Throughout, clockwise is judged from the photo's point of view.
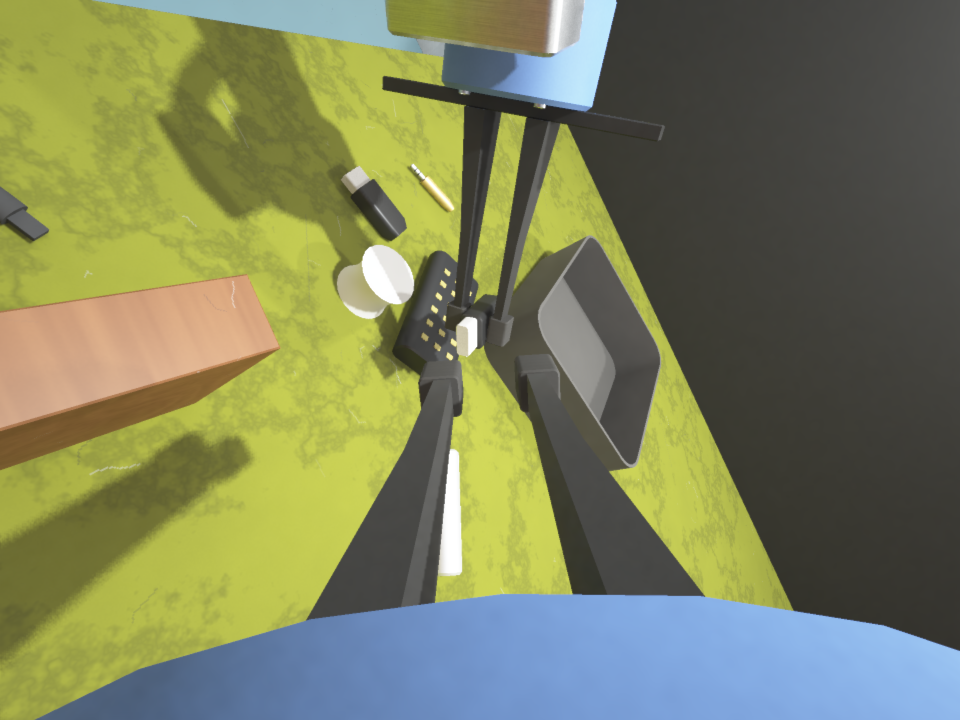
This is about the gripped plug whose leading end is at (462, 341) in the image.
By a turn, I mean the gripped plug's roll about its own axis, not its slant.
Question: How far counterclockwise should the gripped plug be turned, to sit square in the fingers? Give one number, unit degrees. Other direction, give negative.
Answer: -9
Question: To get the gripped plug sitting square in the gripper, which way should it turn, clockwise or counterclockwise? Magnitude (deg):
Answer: 9° clockwise
